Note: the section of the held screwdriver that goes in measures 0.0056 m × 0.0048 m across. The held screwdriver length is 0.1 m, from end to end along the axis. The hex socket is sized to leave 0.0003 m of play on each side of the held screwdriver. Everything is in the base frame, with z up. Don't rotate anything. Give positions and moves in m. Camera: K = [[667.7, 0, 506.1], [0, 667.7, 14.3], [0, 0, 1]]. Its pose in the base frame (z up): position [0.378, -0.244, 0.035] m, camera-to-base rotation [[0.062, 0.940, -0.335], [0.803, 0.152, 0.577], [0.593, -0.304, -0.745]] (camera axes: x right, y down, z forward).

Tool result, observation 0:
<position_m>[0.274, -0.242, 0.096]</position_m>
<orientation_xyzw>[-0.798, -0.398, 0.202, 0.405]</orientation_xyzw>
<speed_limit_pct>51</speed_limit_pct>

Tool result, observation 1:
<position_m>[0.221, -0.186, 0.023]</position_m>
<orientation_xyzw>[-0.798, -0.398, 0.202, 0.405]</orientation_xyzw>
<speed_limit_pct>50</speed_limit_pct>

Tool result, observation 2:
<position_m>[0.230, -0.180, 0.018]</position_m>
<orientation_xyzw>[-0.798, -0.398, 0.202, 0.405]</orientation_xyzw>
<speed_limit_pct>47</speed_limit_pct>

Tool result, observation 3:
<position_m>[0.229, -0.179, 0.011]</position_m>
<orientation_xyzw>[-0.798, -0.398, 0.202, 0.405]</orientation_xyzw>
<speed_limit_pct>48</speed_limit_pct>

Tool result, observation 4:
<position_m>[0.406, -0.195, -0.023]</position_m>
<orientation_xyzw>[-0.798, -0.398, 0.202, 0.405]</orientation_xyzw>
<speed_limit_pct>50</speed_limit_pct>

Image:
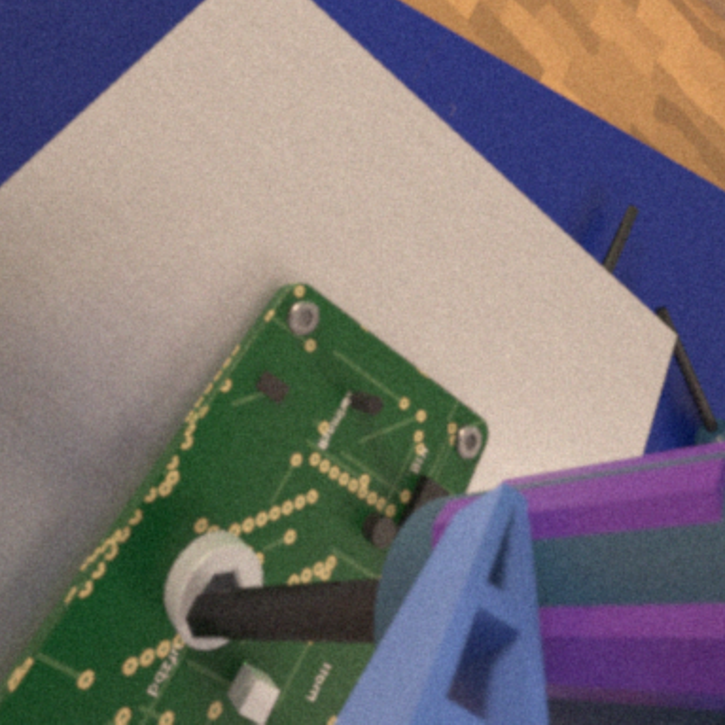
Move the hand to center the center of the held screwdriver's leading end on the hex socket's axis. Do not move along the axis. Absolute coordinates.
[0.405, -0.192, -0.023]
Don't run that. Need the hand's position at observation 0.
[0.274, -0.242, 0.096]
